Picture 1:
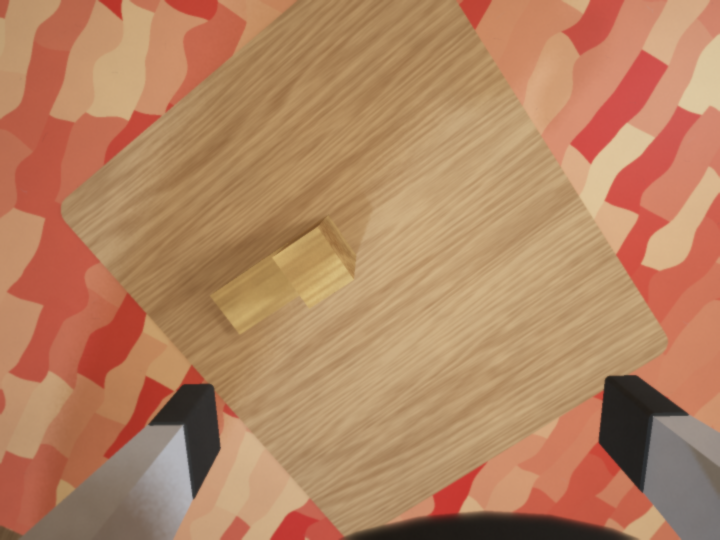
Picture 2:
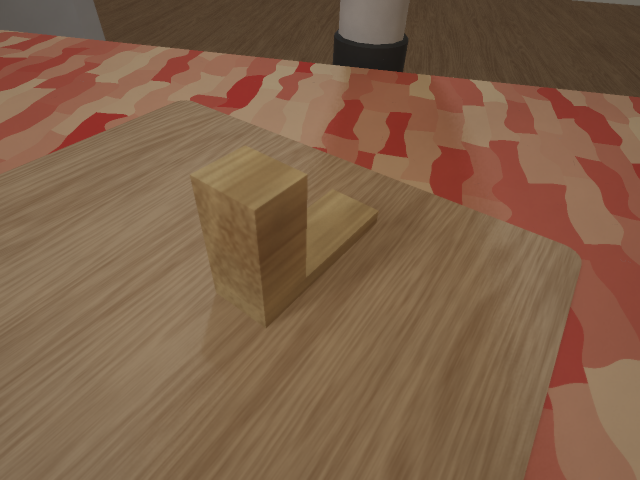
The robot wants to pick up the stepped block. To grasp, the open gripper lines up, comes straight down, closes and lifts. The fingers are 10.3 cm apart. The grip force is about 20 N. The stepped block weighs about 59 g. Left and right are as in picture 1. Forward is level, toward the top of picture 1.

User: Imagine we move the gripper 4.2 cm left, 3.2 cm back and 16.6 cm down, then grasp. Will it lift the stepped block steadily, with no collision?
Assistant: No

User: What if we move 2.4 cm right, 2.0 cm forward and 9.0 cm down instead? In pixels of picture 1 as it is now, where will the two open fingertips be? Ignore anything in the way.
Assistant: [330, 272] and [553, 266]

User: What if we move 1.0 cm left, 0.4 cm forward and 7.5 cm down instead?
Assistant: [251, 315] and [486, 310]

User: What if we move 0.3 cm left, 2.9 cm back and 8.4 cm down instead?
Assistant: [273, 375] and [491, 370]

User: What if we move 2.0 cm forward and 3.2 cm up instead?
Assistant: [153, 415] and [707, 404]

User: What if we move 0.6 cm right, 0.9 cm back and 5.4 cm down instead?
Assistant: [280, 362] and [540, 356]

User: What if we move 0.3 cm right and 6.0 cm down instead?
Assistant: [273, 336] and [527, 331]

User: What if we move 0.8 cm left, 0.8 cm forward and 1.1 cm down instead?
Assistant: [200, 371] and [553, 364]
